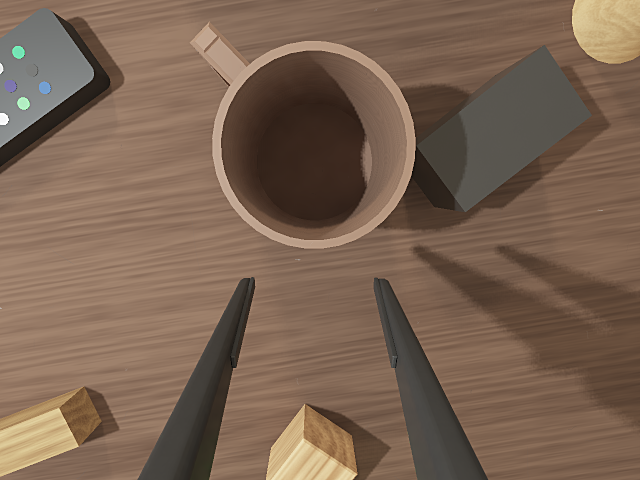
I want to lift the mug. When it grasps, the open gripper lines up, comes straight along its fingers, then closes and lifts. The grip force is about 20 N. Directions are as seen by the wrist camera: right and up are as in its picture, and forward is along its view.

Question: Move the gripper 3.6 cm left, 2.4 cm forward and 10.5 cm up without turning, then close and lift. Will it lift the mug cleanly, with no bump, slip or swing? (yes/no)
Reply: no

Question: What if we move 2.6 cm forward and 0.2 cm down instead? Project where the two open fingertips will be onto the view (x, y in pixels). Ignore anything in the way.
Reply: (264, 280) and (365, 280)

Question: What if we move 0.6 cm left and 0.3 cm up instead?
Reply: (237, 274) and (356, 274)
